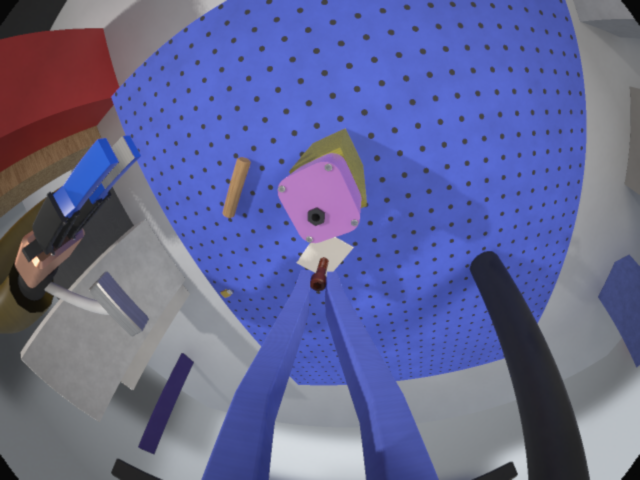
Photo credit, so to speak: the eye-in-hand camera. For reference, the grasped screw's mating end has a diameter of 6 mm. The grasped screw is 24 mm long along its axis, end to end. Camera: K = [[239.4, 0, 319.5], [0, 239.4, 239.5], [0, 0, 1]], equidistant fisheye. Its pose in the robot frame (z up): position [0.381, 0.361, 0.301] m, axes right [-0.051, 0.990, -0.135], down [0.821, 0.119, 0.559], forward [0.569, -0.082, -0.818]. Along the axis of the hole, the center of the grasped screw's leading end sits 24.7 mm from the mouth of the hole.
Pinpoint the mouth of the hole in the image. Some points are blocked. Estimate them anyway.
(315, 217)

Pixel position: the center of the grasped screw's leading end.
(324, 260)

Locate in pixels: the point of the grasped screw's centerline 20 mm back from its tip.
(318, 281)

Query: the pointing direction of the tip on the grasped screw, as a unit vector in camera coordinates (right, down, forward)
[0.17, -0.50, 0.85]

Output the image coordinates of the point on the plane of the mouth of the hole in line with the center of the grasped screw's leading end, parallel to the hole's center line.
(330, 241)

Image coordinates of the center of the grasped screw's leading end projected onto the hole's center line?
(307, 233)

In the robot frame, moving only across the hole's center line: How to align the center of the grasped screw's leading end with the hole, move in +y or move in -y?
-y

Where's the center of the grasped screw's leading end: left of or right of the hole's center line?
right

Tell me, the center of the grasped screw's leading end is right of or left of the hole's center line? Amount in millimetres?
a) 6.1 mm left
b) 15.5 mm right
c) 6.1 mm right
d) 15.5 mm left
b

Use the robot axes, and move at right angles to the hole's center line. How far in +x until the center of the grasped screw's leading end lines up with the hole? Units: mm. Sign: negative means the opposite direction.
-17.1

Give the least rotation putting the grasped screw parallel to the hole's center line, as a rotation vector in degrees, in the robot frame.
[1, -2, 0]

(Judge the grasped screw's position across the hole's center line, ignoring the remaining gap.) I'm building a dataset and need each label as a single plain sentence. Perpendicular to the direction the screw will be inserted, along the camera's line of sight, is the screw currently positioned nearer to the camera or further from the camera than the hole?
It is positioned further from the camera.

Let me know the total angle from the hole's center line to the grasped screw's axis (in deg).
2°
